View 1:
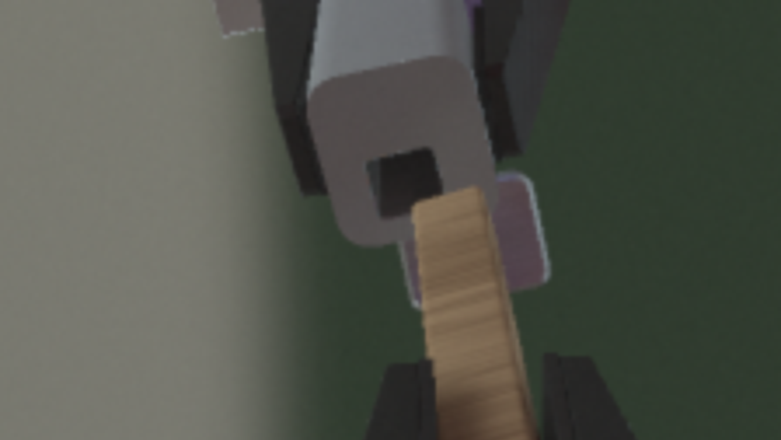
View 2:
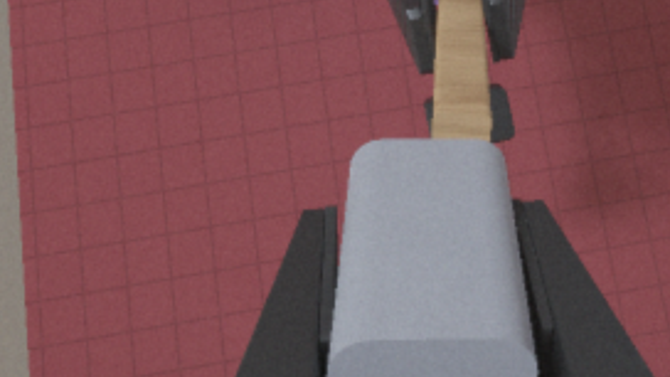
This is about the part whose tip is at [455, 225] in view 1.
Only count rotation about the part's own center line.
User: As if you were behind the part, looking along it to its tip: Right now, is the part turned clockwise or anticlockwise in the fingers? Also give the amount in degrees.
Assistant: 14.6° anticlockwise
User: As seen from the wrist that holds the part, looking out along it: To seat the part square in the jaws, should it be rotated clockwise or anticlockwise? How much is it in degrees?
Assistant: 14.6° clockwise
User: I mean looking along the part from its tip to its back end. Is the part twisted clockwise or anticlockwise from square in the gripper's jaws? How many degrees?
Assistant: 14.6° clockwise
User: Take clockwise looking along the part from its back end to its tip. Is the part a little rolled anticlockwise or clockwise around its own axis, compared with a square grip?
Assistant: anticlockwise
